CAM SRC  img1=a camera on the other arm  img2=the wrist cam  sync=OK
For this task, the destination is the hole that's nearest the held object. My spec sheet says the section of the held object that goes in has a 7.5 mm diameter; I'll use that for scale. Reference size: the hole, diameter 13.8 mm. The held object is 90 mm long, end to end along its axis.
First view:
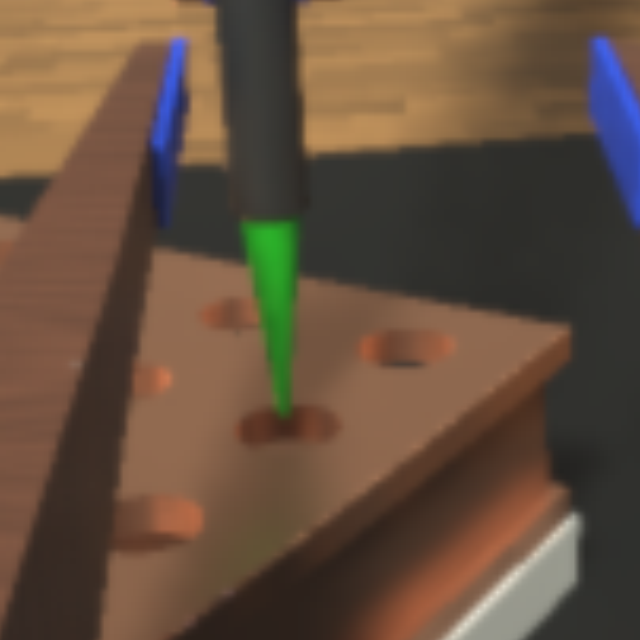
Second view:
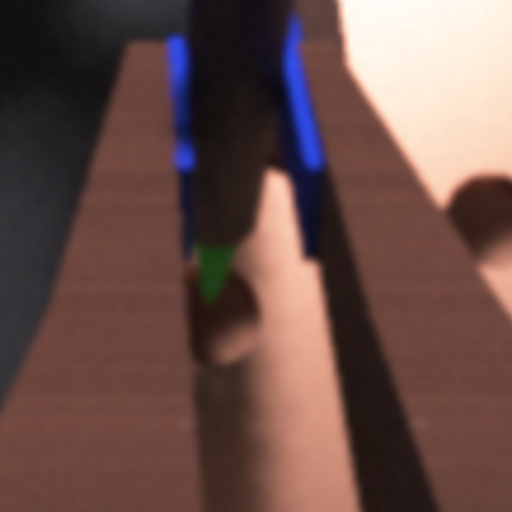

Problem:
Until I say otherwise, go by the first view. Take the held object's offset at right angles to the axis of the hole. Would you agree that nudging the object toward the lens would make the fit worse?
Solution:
Yes

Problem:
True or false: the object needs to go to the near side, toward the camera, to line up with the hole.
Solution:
False
